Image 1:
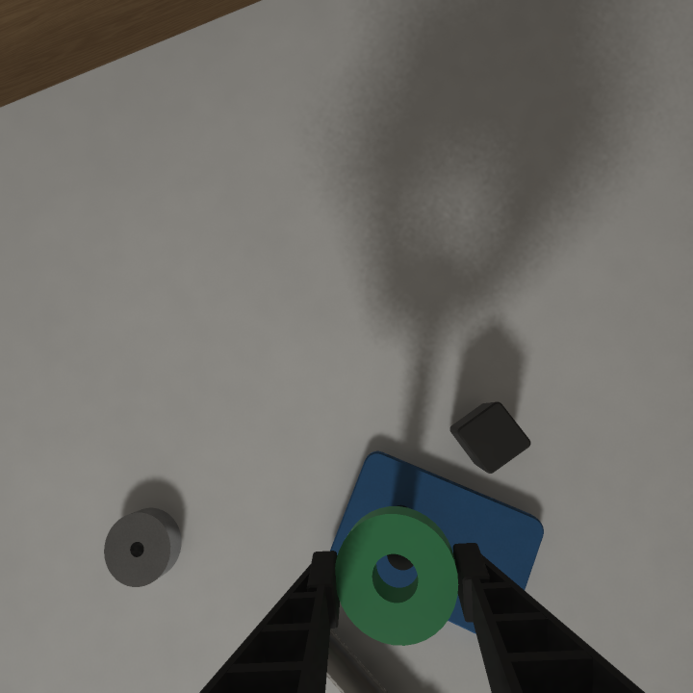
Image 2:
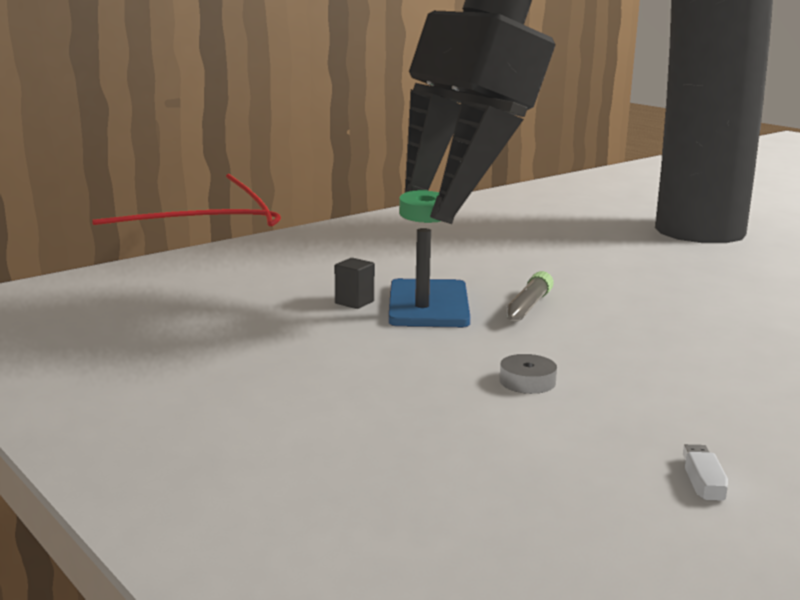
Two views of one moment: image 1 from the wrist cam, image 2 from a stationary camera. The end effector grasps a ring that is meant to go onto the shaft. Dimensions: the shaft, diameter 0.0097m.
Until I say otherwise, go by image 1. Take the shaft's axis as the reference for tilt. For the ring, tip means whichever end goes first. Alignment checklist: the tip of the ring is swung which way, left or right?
right

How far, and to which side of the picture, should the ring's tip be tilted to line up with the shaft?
4° to the left

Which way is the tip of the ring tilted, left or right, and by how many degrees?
Right, 4 degrees

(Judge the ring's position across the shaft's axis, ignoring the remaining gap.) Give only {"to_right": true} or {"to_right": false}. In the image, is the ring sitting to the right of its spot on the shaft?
{"to_right": false}

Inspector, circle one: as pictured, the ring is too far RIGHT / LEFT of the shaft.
Left
